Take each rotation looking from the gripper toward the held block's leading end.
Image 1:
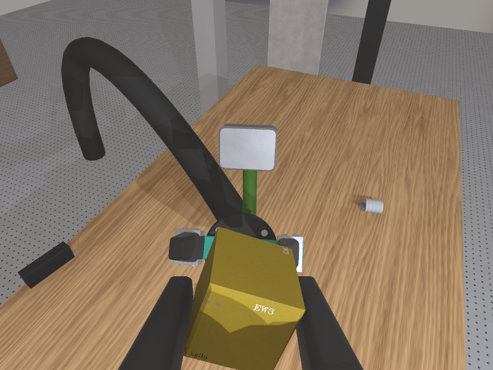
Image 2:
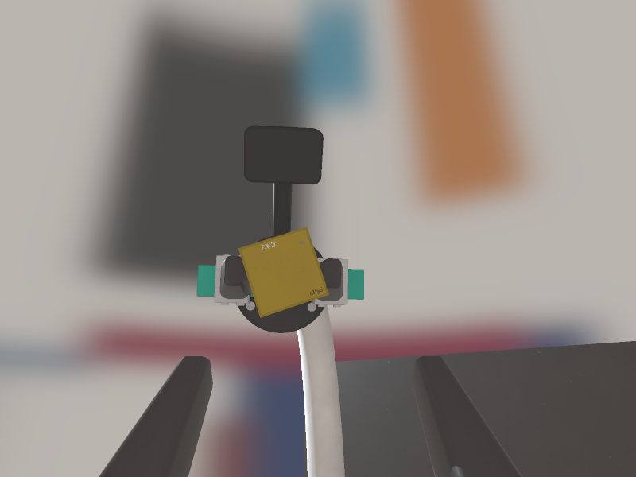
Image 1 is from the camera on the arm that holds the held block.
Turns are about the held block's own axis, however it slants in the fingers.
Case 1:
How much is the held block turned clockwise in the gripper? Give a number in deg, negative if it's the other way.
20
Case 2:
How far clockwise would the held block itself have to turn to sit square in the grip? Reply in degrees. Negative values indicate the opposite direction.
-20
